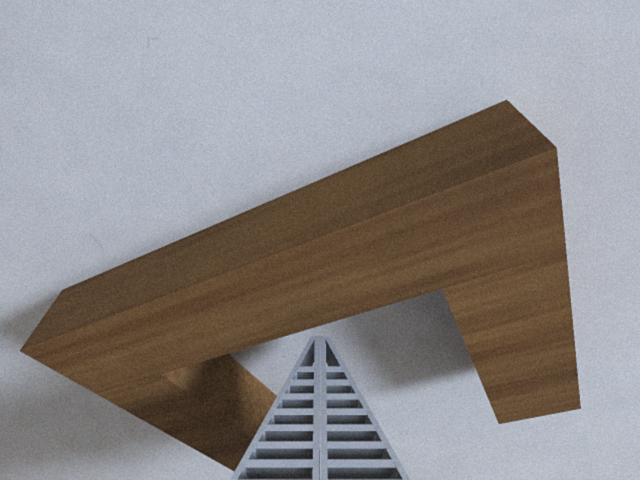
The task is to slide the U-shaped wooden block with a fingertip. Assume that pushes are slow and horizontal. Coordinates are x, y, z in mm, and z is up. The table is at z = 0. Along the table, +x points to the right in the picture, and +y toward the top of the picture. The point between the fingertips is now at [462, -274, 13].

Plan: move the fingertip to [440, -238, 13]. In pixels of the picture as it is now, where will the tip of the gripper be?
[234, 266]

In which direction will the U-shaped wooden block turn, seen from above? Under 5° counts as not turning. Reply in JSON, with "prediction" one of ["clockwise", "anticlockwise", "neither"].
{"prediction": "neither"}
